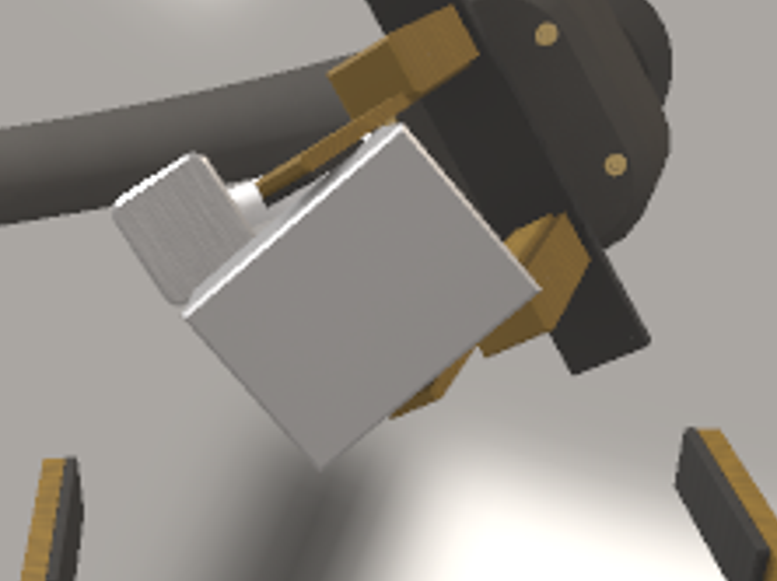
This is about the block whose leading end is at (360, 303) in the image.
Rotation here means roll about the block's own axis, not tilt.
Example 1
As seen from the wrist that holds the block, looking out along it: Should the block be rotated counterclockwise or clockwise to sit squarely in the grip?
Counterclockwise
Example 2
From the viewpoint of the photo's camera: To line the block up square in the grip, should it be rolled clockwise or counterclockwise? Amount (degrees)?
Clockwise, 11°
